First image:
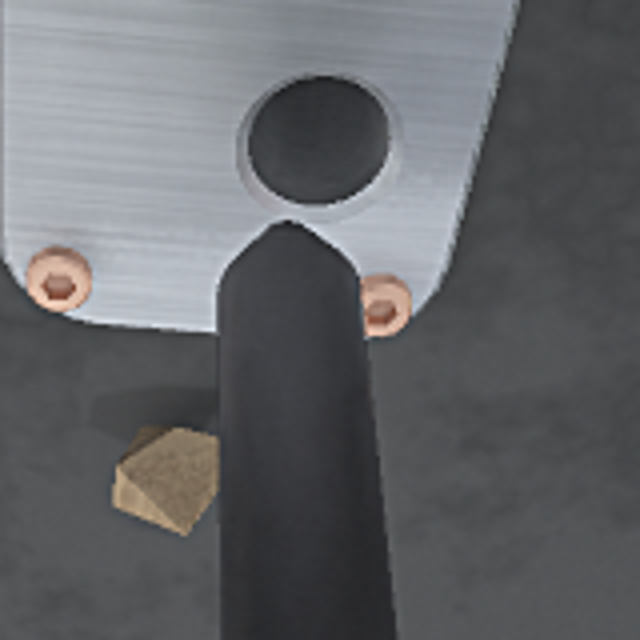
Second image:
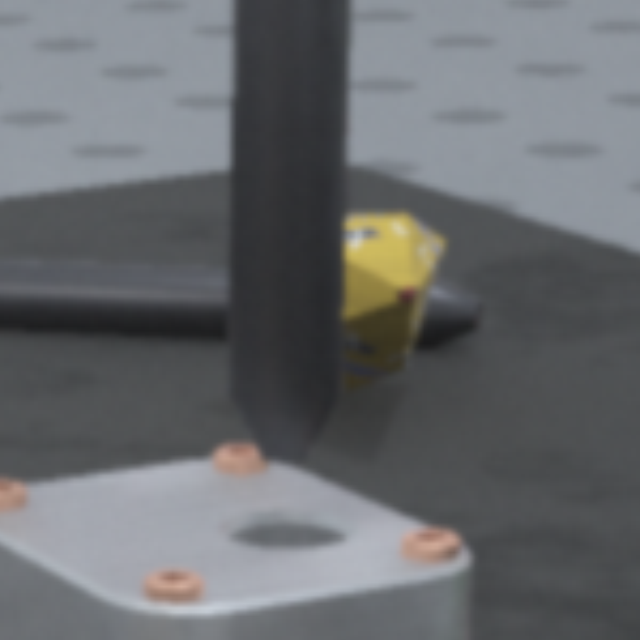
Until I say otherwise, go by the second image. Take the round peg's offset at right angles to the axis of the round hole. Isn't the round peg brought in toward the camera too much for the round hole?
Yes
